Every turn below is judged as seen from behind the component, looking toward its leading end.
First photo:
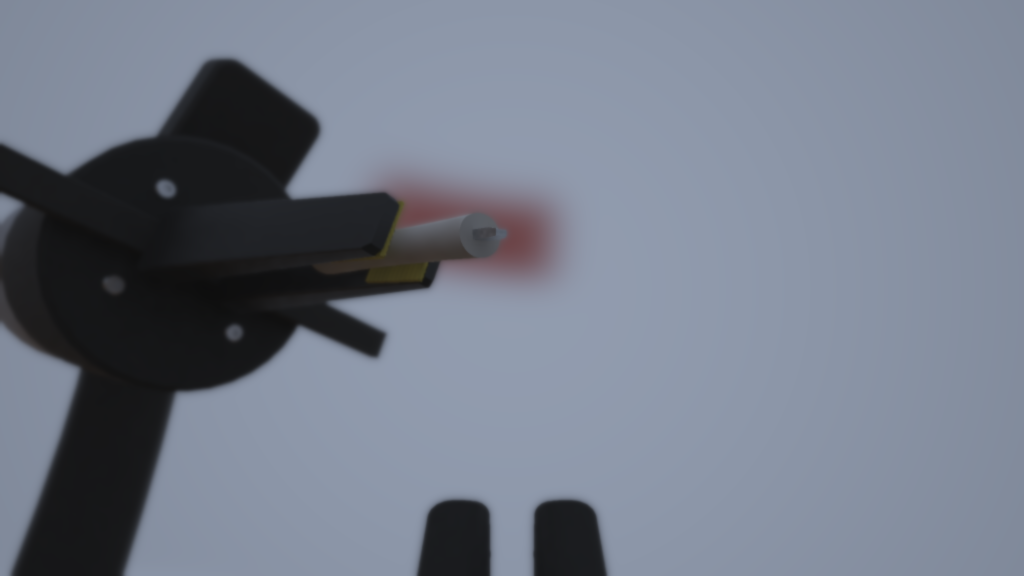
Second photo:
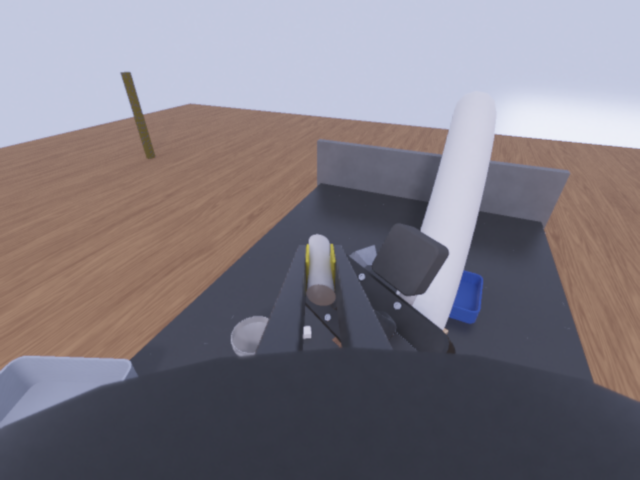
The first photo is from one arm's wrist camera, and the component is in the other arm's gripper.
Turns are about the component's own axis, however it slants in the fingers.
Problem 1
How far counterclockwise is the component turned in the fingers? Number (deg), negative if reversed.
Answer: -25

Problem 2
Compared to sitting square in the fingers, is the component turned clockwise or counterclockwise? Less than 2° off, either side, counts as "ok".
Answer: clockwise
